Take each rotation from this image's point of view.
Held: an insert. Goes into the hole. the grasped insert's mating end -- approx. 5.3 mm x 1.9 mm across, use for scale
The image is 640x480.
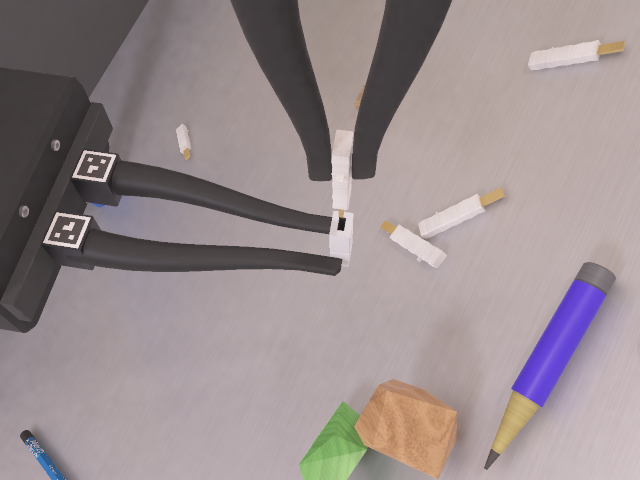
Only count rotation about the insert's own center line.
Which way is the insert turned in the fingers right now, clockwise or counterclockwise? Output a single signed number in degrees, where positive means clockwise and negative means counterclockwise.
+11
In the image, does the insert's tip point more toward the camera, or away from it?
Away
